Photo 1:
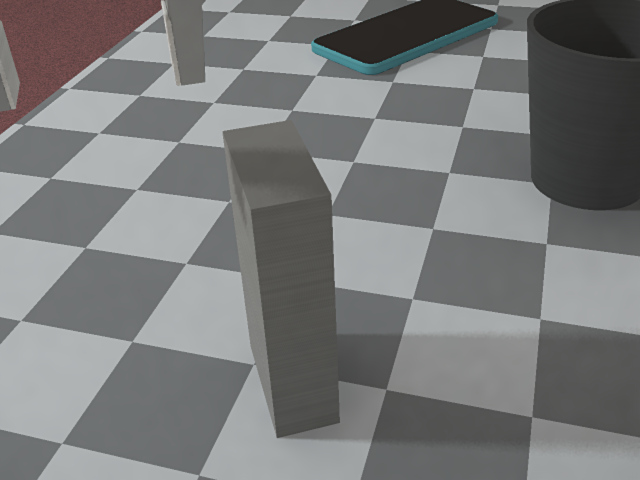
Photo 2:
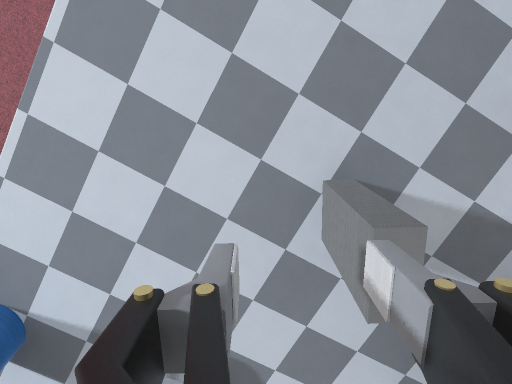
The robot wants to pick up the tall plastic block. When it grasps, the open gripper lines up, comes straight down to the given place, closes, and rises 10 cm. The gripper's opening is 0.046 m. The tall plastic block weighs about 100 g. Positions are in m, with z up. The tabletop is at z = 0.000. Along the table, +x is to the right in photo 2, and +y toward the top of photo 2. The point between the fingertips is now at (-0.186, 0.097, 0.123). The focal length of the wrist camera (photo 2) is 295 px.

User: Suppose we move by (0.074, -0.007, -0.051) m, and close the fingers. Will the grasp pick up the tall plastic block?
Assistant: No

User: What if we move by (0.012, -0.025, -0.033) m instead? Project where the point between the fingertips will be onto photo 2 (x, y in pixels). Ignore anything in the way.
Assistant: (313, 277)

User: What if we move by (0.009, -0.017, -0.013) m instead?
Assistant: (317, 287)
